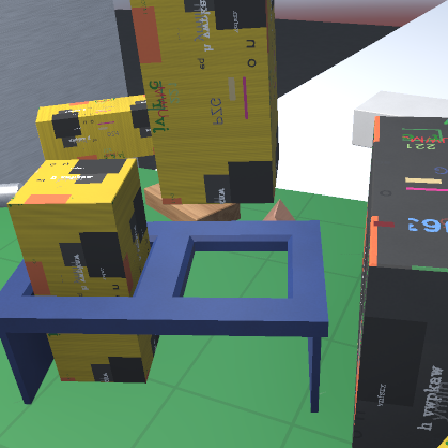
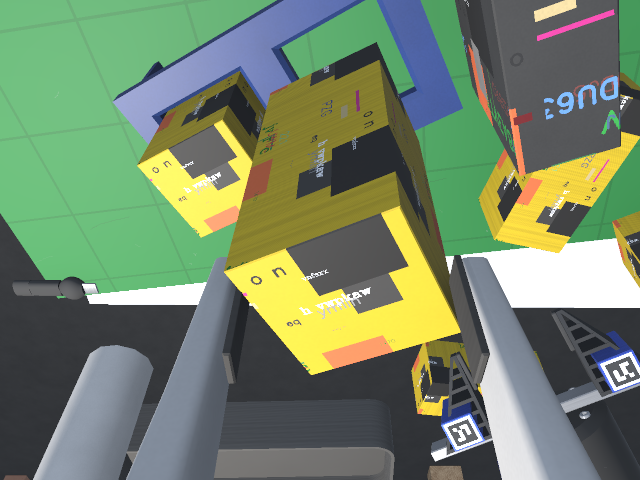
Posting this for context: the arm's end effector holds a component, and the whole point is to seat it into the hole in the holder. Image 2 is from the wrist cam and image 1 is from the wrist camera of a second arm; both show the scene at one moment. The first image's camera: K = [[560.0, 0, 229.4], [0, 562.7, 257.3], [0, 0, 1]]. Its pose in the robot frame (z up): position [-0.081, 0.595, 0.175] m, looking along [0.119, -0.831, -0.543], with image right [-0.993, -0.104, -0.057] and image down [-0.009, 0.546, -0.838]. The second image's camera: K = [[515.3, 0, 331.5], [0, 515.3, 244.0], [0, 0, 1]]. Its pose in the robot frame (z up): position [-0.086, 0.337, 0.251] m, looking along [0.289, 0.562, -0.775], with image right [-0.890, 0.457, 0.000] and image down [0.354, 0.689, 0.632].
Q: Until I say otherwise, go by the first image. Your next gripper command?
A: Move the component 0.2 cm to the right. Then guide it straight in.
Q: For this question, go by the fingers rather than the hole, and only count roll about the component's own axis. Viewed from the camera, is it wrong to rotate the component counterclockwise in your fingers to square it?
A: Yes
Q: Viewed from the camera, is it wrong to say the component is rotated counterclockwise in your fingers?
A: No
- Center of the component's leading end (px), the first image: [224, 179]
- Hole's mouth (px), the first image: [236, 263]
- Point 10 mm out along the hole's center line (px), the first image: [235, 242]
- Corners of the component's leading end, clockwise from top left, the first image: [183, 159], [279, 157], [273, 203], [162, 205]
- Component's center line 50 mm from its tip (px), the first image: [211, 36]
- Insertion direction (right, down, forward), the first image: [0.06, 0.84, 0.54]
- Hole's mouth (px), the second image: [349, 72]
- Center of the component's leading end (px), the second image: [346, 117]
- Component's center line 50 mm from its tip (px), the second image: [347, 202]
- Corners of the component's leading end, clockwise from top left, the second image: [270, 92], [376, 41], [418, 141], [322, 180]
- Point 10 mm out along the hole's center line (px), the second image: [350, 82]
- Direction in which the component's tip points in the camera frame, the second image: [0.02, -0.64, 0.77]
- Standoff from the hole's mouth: 3.7 cm
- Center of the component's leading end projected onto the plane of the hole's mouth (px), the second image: [344, 76]
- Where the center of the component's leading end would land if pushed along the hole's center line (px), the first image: [230, 264]
